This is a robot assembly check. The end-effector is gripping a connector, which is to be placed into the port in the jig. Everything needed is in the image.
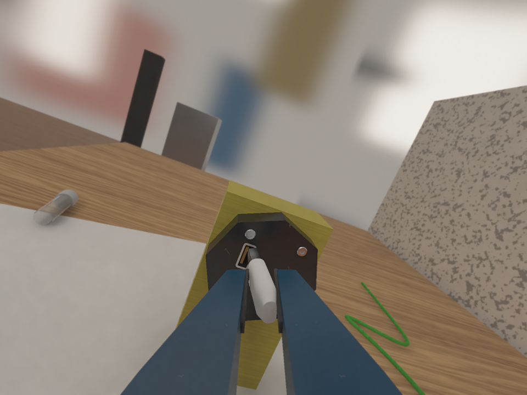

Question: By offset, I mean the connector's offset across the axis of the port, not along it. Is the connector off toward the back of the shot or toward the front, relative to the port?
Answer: Toward the front
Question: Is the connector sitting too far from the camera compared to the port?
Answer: No
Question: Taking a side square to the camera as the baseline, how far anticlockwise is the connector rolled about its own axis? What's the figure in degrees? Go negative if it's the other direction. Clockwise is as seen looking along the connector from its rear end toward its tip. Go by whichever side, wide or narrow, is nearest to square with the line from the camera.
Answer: -16
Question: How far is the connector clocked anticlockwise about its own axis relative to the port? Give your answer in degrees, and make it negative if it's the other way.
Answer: 21
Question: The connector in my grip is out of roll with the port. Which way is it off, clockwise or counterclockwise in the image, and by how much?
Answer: Counterclockwise, by 21°.
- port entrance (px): (245, 256)
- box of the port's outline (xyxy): [237, 244, 254, 268]
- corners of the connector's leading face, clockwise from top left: (247, 248), (256, 247), (256, 269), (247, 270)
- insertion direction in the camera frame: [-0.08, -0.25, 0.97]
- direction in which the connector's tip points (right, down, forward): [-0.19, -0.23, 0.95]
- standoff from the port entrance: 5 mm
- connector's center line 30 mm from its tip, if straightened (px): (255, 299)
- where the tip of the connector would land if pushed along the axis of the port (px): (251, 254)
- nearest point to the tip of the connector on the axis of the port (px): (246, 261)
